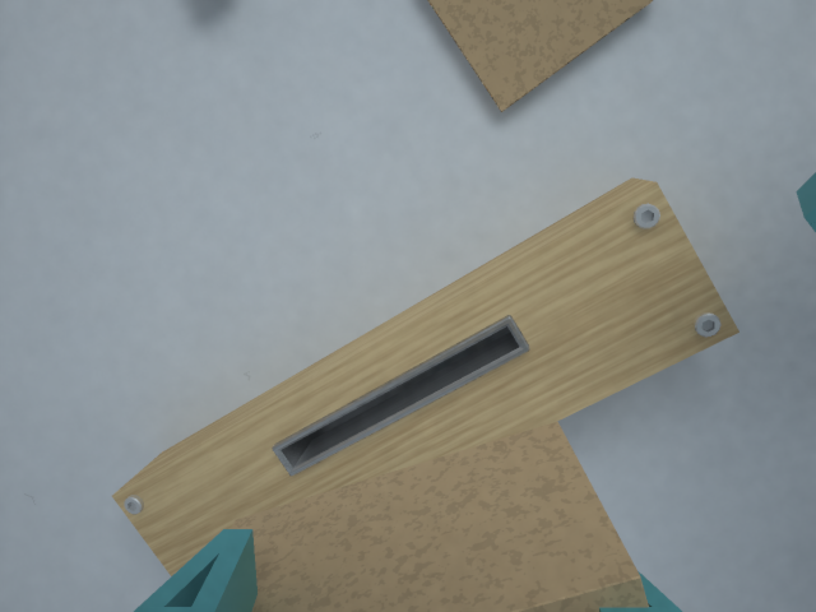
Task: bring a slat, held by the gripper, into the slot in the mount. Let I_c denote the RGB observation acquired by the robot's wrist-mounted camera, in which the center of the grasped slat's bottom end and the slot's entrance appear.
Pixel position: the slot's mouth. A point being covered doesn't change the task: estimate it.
[393, 402]

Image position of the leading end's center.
[396, 481]

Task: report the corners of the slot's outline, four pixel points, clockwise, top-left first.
[279, 451], [507, 327], [519, 347], [292, 469]

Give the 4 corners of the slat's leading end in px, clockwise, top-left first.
[235, 518], [557, 420], [564, 443], [245, 539]

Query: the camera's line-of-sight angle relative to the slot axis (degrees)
25°

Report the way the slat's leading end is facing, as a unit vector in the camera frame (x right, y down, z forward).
[0.00, -0.26, 0.96]

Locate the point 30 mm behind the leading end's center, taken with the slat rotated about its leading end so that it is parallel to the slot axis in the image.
[364, 580]

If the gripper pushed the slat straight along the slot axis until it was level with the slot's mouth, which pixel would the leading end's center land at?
[418, 416]

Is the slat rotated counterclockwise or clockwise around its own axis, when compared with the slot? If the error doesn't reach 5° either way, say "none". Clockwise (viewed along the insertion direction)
clockwise

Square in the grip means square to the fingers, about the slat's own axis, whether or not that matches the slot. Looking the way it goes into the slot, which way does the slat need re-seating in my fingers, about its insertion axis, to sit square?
Clockwise

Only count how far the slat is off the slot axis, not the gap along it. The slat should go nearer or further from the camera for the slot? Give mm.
Nearer, 1.0 mm.

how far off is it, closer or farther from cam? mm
farther, 1.0 mm

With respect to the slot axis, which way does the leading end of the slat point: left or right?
left

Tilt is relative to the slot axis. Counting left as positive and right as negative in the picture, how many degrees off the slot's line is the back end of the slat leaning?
-9°

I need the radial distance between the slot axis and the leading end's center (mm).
7.4 mm
